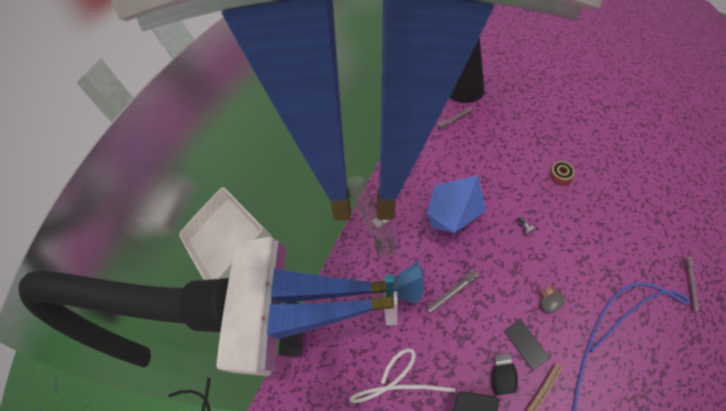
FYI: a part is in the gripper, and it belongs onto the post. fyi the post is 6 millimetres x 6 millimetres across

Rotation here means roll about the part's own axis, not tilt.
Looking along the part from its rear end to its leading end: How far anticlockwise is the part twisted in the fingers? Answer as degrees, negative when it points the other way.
0
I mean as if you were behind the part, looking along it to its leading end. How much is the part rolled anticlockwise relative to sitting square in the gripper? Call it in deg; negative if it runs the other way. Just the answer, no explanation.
0
